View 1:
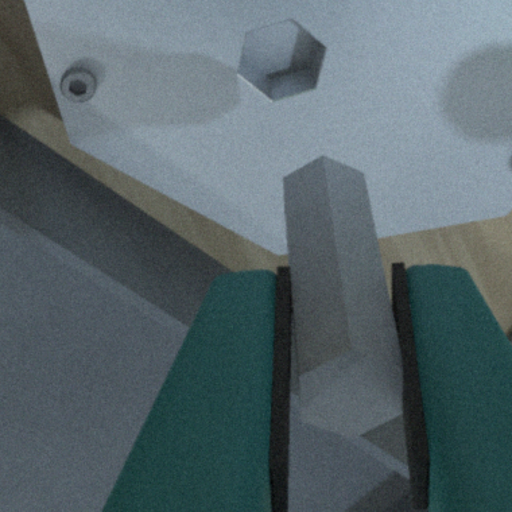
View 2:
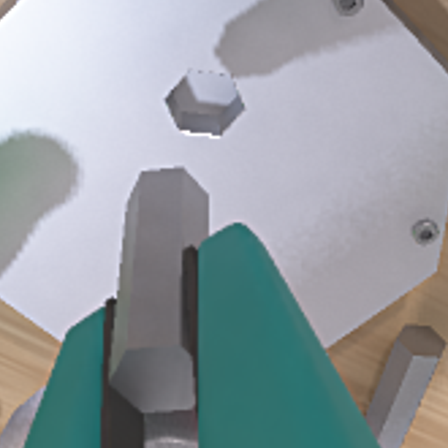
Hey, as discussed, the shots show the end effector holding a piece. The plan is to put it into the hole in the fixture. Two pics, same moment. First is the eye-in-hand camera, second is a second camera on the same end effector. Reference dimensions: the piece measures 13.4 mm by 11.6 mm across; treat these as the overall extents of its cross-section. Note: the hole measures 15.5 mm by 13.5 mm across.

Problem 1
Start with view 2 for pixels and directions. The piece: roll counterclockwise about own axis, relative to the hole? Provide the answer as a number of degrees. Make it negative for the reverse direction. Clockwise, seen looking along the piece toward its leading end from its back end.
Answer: 15
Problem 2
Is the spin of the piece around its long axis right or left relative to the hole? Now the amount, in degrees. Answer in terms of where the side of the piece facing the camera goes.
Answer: 15° left
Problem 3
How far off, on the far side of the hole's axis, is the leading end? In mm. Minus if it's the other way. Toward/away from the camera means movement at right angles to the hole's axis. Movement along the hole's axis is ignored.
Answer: -1
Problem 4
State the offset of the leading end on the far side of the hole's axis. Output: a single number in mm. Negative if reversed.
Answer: -1
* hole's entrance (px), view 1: [281, 61]
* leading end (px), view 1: [324, 194]
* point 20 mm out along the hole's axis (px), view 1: [287, 118]
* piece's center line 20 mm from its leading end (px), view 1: [335, 279]
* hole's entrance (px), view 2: [205, 104]
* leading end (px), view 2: [167, 199]
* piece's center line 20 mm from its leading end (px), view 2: [164, 276]
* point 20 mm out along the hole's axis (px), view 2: [206, 158]
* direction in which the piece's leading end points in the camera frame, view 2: [0.01, -0.53, 0.85]
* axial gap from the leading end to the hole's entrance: 35 mm
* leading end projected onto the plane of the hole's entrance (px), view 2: [171, 98]
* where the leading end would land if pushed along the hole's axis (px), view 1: [308, 85]
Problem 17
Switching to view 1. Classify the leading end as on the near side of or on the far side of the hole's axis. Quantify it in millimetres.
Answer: 5 mm to the far side
